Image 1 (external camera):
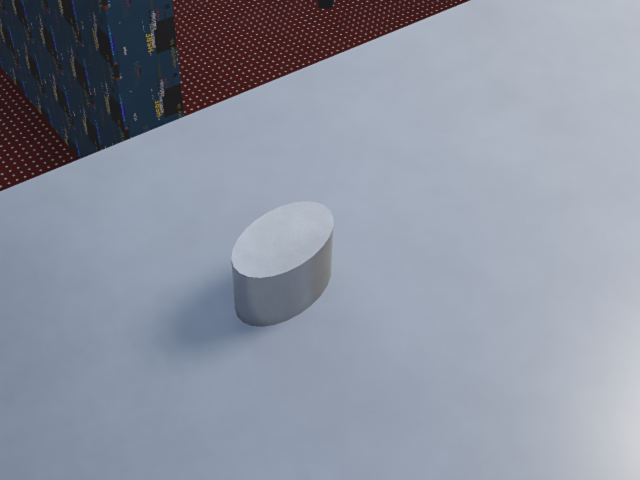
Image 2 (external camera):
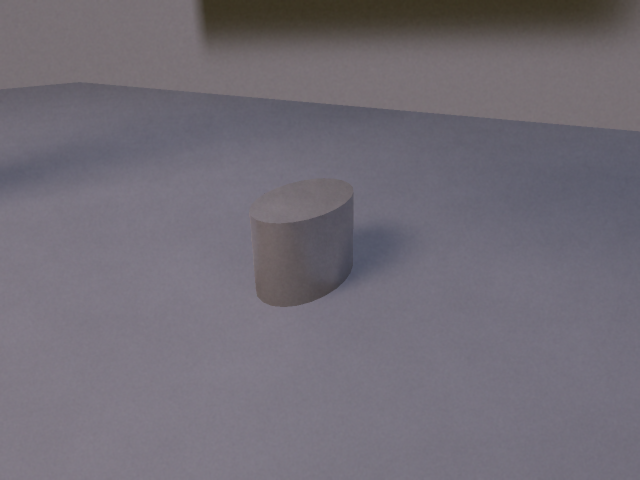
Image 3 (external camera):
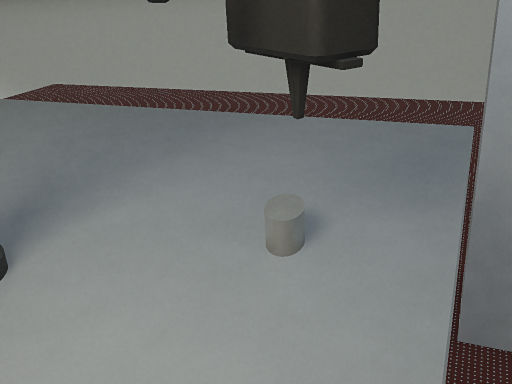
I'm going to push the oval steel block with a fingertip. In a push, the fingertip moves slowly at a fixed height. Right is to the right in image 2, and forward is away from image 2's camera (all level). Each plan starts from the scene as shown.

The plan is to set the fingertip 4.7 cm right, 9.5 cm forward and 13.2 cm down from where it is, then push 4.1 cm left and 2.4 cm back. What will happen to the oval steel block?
It slides, and turns counterclockwise by about 15° (seen from above).

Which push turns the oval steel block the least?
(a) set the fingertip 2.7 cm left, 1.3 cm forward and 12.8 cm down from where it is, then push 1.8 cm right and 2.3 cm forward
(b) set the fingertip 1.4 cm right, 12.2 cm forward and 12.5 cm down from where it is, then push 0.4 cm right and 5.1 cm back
(a)

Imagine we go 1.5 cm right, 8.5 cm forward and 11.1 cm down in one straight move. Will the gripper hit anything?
Yes.

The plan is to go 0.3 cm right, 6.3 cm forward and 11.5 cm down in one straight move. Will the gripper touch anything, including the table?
Yes

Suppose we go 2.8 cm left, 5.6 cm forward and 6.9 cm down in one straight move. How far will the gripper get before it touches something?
All the way

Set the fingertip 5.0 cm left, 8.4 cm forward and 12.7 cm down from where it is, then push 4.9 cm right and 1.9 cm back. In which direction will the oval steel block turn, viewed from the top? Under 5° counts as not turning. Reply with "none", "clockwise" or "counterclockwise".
clockwise
